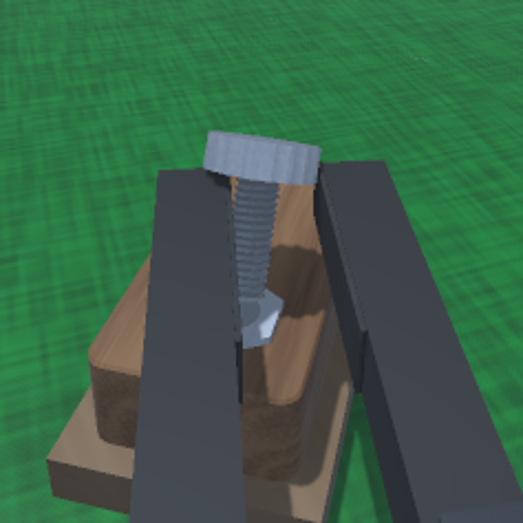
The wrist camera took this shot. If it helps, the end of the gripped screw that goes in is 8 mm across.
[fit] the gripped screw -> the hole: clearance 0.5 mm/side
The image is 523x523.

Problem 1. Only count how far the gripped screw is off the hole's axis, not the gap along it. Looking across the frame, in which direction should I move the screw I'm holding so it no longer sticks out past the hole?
To the left.
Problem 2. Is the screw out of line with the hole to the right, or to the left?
right
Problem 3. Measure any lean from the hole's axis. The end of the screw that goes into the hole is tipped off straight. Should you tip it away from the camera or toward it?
away
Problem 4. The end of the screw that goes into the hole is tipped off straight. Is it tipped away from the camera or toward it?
toward
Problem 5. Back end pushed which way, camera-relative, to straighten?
Toward the camera.
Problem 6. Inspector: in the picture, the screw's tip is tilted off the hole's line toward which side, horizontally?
Left
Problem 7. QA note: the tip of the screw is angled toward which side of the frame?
Left
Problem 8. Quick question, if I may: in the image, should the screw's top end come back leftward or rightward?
It should come back 9° leftward.
